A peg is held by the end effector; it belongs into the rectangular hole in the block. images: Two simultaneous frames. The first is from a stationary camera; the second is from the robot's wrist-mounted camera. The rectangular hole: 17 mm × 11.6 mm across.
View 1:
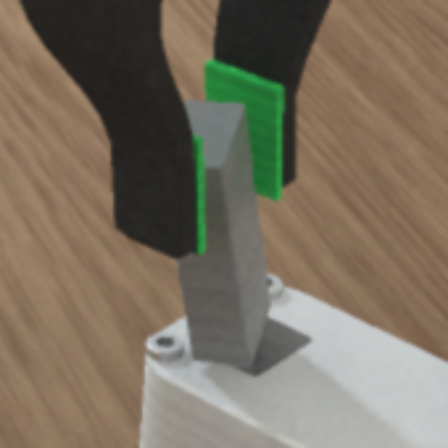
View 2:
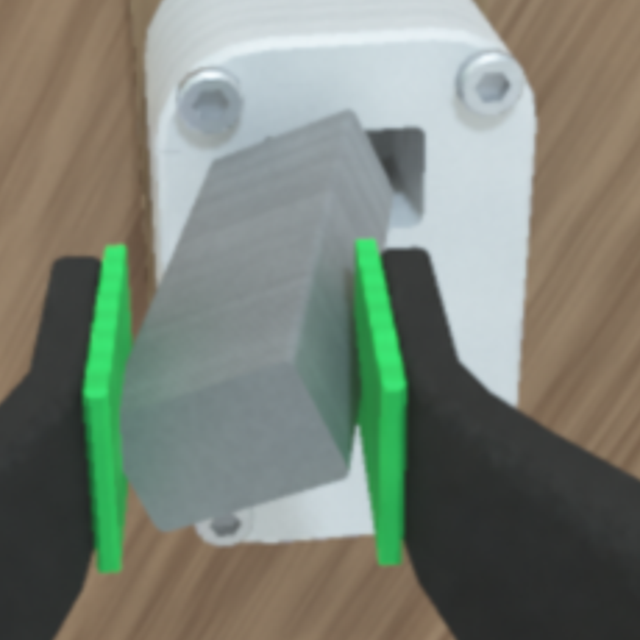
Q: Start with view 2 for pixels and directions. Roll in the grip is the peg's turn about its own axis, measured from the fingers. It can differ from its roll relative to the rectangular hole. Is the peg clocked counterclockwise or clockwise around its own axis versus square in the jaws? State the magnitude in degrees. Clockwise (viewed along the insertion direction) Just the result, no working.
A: Counterclockwise, 25°

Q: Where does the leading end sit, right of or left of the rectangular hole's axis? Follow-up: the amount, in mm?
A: Left, 3.9 mm

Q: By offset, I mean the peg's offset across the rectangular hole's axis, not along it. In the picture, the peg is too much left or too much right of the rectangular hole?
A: Too much left

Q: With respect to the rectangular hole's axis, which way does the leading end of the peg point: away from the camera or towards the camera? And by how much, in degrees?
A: Away, 6°

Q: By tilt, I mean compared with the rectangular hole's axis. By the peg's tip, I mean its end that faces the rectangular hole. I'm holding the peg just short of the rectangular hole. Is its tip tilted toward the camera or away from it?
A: Away from the camera.

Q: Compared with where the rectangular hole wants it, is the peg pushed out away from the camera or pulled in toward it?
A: Pulled in

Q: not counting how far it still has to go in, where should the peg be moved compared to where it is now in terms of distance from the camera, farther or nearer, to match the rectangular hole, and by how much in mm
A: farther, 4.0 mm

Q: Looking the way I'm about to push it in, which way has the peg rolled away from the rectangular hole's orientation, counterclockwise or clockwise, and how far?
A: Counterclockwise, 25°.

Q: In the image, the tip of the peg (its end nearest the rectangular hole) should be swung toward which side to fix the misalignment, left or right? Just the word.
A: left

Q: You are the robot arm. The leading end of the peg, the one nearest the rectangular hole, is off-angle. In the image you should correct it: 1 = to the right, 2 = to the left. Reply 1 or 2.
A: 2
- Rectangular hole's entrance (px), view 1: (259, 345)
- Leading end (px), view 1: (232, 331)
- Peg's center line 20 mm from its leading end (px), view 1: (219, 248)
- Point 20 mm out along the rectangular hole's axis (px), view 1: (269, 249)
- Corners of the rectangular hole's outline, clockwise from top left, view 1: (203, 351), (263, 314), (315, 339), (255, 378)
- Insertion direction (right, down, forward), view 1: [0.01, 0.82, 0.57]
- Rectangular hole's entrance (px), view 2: (343, 182)
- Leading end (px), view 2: (301, 179)
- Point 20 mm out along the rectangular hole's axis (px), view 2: (379, 281)
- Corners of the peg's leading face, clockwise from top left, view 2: (207, 162), (352, 106), (396, 197), (253, 248)
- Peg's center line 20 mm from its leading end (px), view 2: (272, 278)
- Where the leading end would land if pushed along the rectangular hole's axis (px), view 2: (296, 162)
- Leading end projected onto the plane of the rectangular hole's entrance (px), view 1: (230, 350)

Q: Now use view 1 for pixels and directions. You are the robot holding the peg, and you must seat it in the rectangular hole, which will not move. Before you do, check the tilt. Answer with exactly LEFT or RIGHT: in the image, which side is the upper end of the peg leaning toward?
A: LEFT
